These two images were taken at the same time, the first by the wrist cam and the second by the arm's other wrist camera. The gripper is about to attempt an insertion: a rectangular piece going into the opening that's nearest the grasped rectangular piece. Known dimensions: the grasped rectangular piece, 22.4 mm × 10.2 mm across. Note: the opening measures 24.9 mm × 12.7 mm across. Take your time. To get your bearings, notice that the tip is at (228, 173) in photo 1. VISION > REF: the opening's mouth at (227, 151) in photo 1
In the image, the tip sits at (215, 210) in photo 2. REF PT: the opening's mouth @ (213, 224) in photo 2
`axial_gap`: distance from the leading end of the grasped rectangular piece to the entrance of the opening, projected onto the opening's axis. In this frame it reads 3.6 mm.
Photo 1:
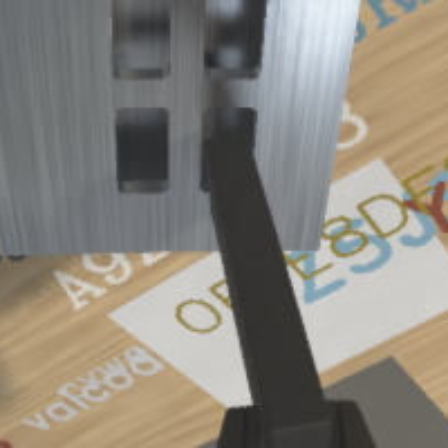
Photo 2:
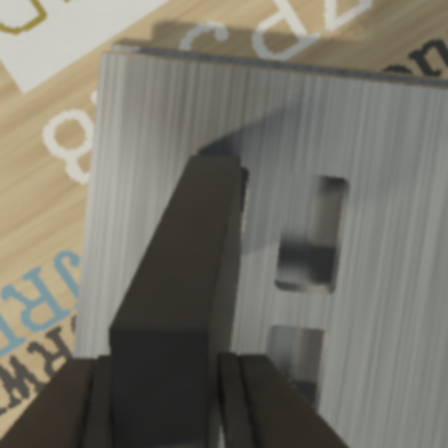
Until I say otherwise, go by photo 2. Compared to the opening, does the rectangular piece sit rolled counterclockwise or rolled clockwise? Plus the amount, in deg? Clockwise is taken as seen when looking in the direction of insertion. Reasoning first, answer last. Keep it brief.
Across its tip, its midline runs from (191, 210) to (238, 211)
Matched to the opening, that would run from (191, 207) to (238, 213)
So it's rolled about 7° counterclockwise
Final answer: counterclockwise, 7 degrees
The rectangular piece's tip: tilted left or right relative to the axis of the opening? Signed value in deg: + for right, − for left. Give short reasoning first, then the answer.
Tip at (215, 210)
50 mm back along its center line: (189, 311)
If it were straight, that would be at (222, 313)
The difference has a component of 32.7 px left
At about 7.23 px/mm, that's 32.7 / 7.23 = 4.5 mm
Its tail end leans asin(4.5 / 50) = 5° that way, so its tip points right
Final answer: +5
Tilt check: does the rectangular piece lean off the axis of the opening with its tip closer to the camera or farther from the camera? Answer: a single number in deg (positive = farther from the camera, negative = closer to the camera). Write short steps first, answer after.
Tip at (215, 210)
50 mm back along its center line: (189, 311)
If it were straight, that would be at (222, 313)
The difference has a component of 3.7 px closer to the camera
At about 6.88 px/mm, that's 3.7 / 6.88 = 0.5 mm
Its tail end leans asin(0.5 / 50) = 1° that way, so its tip points farther from the camera
Final answer: +1
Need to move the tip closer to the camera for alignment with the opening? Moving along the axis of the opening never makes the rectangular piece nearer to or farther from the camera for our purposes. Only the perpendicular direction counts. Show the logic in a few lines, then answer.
Photo 2: tip at (215, 210), opening at (213, 224)
Photo 1: tip at (228, 173), opening at (227, 151)
Let g be the gap along the axis, d the offset away from photo 2's camera, and s the offset to the right in photo 2
s ≈ 0.5 mm
In photo 2 it looks -2.6 mm out along the axis: 0.3 g + 0.95 d = -2.6
In photo 1 it looks 5.2 mm out along the axis: 0.58 g - 0.81 d + 0.04 s = 5.2
Solving: g = 3.5 mm, d = -3.9 mm
Final answer: no
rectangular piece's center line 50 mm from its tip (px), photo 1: (267, 329)
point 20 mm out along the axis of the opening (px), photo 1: (233, 204)
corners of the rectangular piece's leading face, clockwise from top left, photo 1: (204, 139), (245, 133), (250, 205), (212, 211)
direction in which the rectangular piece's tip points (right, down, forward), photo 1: [-0.17, -0.76, 0.63]
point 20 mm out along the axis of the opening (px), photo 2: (215, 257)
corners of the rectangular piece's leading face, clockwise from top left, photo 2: (191, 157), (238, 157), (238, 263), (192, 262)
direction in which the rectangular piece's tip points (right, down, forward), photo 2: [0.10, -0.14, 0.98]
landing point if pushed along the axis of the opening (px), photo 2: (214, 205)
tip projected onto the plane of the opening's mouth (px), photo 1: (227, 164)
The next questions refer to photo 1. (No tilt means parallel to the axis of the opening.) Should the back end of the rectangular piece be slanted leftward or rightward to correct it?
It should be slanted leftward.
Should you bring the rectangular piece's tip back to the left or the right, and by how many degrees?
The right, 5°
